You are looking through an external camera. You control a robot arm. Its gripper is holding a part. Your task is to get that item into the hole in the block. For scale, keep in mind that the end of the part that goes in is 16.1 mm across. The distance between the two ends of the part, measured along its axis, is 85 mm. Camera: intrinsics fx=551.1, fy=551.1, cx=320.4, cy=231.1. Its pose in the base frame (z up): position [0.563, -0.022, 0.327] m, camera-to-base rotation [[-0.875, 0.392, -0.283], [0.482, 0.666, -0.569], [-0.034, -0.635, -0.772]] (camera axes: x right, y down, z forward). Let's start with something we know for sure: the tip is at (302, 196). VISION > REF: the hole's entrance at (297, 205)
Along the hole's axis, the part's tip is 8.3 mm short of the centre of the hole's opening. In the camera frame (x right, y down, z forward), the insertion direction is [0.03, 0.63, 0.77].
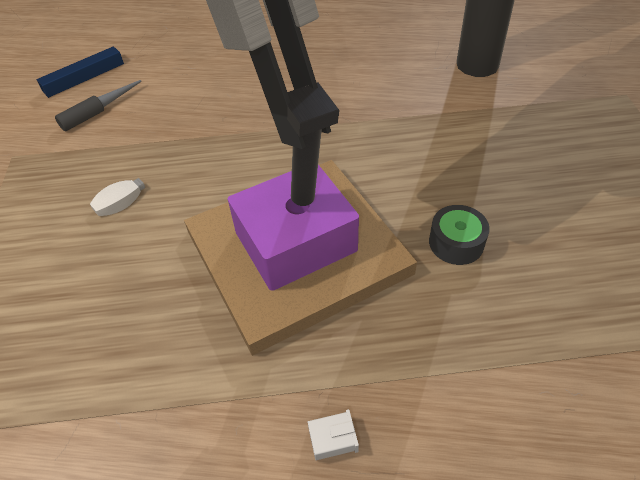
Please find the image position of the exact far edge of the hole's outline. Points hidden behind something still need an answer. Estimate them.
(296, 196)
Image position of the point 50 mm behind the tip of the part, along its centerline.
(306, 145)
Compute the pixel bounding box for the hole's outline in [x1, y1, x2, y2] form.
[285, 196, 309, 214]
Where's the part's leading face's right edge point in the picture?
(314, 195)
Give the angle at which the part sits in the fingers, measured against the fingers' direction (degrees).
31.5°
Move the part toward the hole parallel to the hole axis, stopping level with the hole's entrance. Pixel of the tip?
(303, 204)
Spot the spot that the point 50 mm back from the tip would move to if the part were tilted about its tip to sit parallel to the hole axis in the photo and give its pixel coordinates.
(297, 138)
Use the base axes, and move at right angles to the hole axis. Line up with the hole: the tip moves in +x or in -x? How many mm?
+x, 4 mm
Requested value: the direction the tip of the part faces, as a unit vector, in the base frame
[0.04, -0.15, -0.99]
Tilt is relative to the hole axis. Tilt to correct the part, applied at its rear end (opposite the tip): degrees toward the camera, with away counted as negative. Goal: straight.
-7.1°
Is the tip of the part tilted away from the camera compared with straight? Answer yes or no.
yes
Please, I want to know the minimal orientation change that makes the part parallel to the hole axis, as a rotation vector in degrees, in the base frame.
[9, 2, 0]
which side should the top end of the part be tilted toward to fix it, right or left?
left
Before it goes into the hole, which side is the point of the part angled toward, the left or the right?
It's angled toward the left.
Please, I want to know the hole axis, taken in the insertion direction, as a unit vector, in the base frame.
[0.00, 0.00, -1.00]
